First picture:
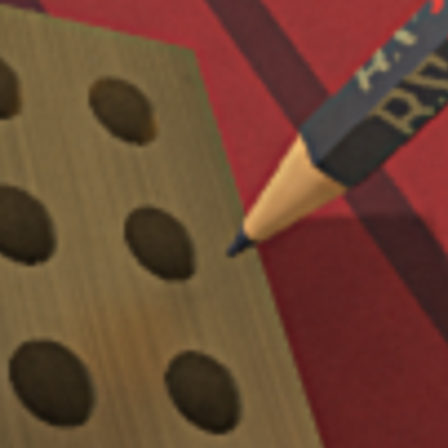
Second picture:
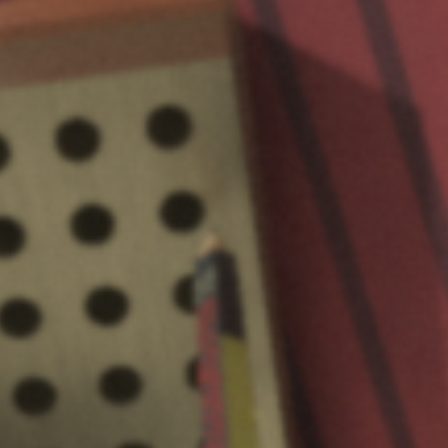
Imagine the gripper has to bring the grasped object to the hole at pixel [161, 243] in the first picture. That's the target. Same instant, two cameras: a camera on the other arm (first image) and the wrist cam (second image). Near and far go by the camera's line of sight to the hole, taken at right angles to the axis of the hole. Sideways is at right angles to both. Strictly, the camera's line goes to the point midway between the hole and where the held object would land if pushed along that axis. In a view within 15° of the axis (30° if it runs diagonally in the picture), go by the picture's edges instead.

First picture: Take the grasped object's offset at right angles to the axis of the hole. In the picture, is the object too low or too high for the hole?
It's too low in the picture.

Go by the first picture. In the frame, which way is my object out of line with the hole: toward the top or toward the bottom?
bottom

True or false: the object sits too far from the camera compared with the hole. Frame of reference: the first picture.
True

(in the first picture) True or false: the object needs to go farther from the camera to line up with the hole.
False

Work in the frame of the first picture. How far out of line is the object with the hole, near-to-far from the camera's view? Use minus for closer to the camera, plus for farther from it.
+2.2 mm
